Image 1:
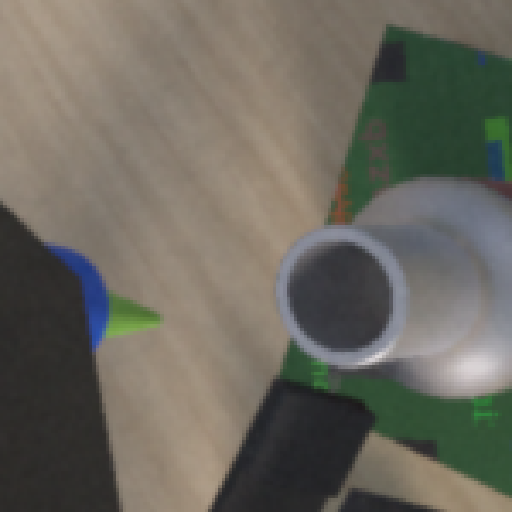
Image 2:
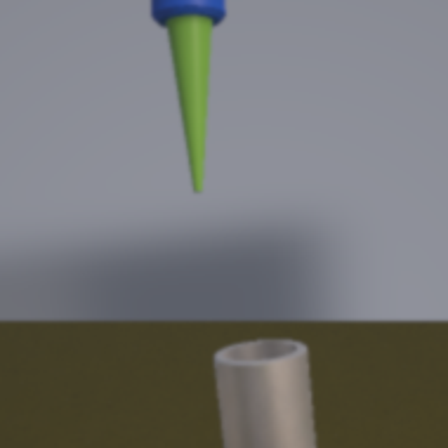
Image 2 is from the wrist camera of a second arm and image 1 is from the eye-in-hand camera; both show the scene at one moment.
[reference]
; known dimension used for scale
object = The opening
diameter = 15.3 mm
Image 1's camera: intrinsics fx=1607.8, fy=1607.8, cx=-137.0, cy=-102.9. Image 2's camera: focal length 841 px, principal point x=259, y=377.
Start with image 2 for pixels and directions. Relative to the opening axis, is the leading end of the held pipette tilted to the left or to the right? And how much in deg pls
3° left
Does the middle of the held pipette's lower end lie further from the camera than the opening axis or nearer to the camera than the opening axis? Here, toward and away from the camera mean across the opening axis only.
nearer
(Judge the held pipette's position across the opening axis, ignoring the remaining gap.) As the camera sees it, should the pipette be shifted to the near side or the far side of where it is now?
the far side
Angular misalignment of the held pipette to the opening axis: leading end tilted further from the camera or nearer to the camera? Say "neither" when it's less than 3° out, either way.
nearer
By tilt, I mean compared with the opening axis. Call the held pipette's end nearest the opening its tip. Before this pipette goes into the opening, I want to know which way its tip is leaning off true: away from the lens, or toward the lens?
Toward the lens
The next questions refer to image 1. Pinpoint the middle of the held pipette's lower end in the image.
x=156, y=319
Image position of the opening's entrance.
x=339, y=295
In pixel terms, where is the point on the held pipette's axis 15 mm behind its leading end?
x=109, y=314
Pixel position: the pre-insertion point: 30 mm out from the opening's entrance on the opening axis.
x=246, y=304
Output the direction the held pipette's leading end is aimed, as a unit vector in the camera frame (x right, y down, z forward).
[0.52, 0.26, 0.82]
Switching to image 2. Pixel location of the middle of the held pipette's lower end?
x=198, y=191
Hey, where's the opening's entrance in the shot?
x=260, y=351
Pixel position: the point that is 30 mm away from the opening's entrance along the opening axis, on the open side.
x=245, y=202
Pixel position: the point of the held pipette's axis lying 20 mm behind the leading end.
x=192, y=80
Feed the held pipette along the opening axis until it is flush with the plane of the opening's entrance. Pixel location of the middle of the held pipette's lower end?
x=218, y=363
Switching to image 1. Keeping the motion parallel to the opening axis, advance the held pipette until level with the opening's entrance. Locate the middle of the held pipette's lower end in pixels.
x=266, y=308
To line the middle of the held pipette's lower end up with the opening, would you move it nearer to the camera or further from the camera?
nearer
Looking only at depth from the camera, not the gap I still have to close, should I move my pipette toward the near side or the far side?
Toward the near side.
